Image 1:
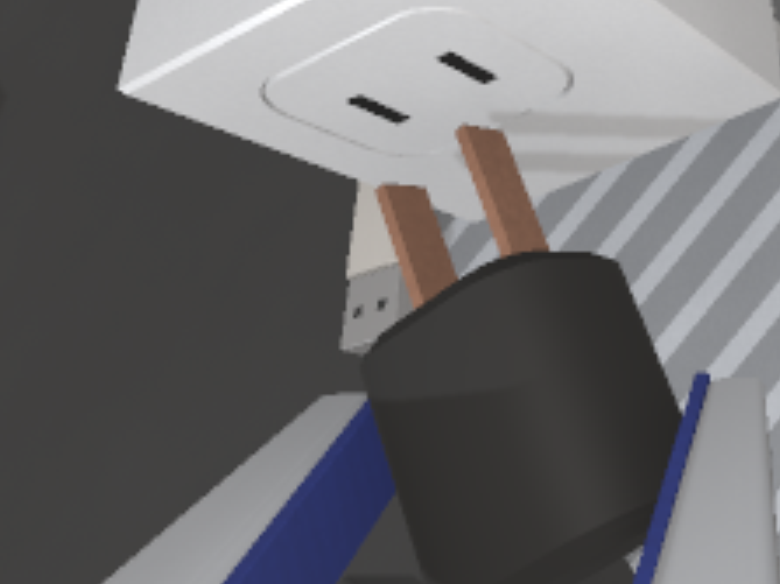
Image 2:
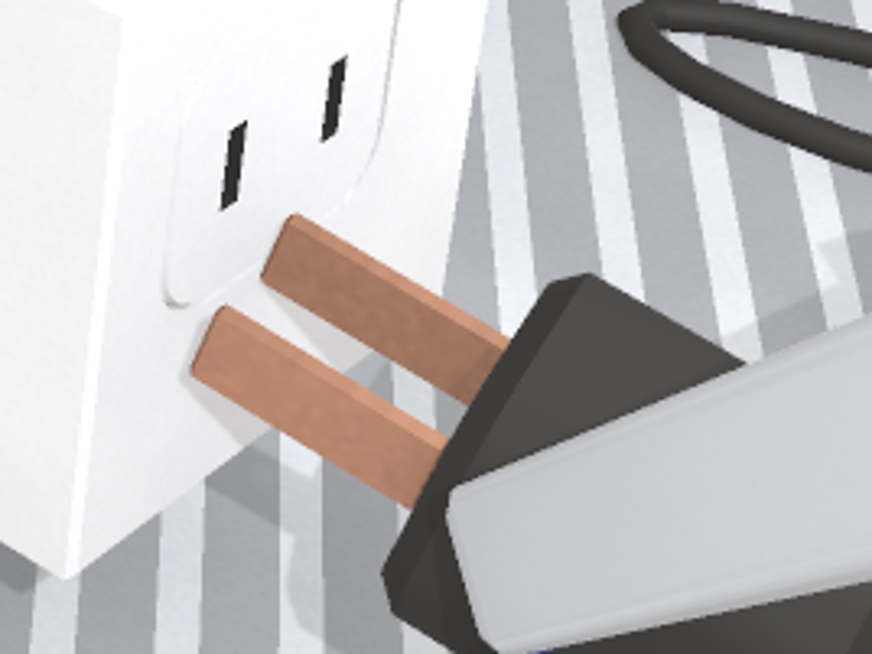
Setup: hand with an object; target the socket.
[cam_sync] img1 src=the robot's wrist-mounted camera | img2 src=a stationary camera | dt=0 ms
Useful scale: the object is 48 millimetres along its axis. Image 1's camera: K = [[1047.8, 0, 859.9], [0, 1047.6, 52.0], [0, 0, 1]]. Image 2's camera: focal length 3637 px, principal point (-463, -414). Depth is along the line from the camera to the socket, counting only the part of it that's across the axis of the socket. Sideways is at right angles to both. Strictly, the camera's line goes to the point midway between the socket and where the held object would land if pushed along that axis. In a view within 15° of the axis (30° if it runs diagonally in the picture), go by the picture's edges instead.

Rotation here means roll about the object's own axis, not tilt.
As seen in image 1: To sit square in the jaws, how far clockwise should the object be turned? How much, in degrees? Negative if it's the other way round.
22
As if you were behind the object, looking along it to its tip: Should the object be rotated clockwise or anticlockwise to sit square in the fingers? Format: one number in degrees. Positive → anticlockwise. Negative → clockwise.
-22
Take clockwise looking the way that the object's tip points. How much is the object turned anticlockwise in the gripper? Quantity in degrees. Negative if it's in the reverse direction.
22
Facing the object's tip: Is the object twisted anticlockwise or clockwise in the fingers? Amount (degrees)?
clockwise, 22°
